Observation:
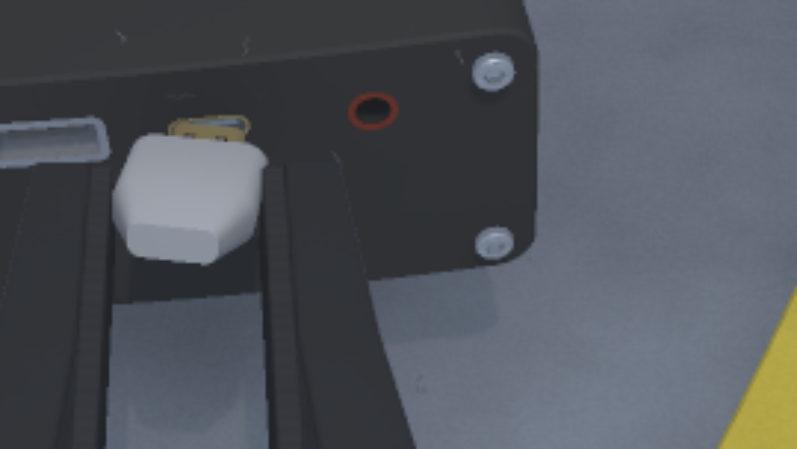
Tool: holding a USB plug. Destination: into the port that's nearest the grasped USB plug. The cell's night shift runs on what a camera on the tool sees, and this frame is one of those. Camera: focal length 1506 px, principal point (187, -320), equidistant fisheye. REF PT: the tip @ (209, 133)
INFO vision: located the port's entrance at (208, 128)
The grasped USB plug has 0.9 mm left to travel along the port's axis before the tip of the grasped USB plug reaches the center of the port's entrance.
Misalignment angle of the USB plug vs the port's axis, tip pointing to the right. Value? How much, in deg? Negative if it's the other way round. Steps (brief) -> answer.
Tip at (209, 133)
20 mm back along its center line: (179, 222)
If it were straight, that would be at (211, 260)
The difference has a component of 31.5 px to the left
At about 9.66 px/mm, that's 31.5 / 9.66 = 3.3 mm
Its rear end leans asin(3.3 / 20) = 9° that way, so its tip points to the right
Answer: 9
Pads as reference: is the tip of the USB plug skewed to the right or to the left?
Right
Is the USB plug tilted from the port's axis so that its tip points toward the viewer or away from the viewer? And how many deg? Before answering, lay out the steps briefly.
Tip at (209, 133)
20 mm back along its center line: (179, 222)
If it were straight, that would be at (211, 260)
The difference has a component of 32.2 px toward the viewer
At about 6.51 px/mm, that's 32.2 / 6.51 = 4.9 mm
Its rear end leans asin(4.9 / 20) = 14° that way, so its tip points away from the viewer
Answer: 14° away
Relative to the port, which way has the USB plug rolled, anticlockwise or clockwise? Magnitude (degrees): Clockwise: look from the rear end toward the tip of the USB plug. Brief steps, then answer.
Across its tip, its midline runs from (174, 130) to (245, 137)
Matched to the port, that would run from (174, 134) to (245, 133)
So it's rolled about 7° clockwise
Answer: 7° clockwise
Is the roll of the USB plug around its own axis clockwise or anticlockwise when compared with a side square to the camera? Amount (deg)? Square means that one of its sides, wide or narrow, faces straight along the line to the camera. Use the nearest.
15° anticlockwise
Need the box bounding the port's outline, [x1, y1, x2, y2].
[171, 117, 245, 140]
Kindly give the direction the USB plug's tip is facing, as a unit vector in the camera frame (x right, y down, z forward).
[0.17, -0.19, 0.97]
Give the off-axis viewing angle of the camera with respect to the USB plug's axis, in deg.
29
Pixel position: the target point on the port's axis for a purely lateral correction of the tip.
(208, 134)
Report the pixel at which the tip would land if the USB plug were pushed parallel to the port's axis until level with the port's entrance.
(209, 128)
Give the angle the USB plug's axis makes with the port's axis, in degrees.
17
